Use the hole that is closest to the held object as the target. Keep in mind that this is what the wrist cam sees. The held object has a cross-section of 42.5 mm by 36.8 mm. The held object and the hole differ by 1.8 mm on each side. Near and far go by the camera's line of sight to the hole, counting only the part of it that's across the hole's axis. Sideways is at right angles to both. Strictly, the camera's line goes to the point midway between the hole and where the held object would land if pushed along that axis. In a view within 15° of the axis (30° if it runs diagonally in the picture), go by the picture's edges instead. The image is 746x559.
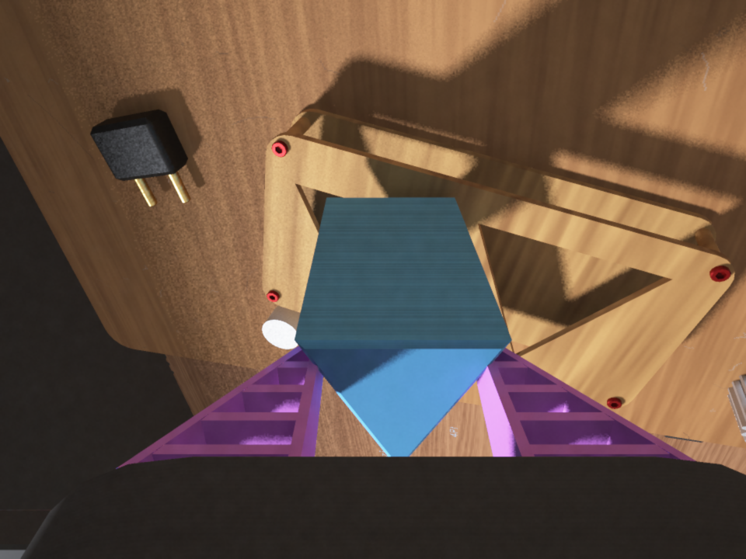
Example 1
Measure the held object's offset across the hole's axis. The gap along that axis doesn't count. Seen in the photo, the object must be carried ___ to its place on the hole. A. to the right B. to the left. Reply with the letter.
B

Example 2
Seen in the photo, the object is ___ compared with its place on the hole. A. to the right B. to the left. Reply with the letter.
A

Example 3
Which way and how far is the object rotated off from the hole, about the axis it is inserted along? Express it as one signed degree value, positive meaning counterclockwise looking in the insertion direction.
+11°

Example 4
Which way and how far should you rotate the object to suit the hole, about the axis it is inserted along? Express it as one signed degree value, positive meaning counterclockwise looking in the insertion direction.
-11°

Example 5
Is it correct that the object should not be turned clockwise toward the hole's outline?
No

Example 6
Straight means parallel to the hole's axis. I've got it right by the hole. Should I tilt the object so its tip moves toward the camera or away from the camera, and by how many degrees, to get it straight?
Tip toward the camera, 14°

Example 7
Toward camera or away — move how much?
14.2 mm away from the camera.

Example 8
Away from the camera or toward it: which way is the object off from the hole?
toward

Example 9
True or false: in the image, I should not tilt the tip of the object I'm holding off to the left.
True

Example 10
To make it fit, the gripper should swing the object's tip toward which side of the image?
Right
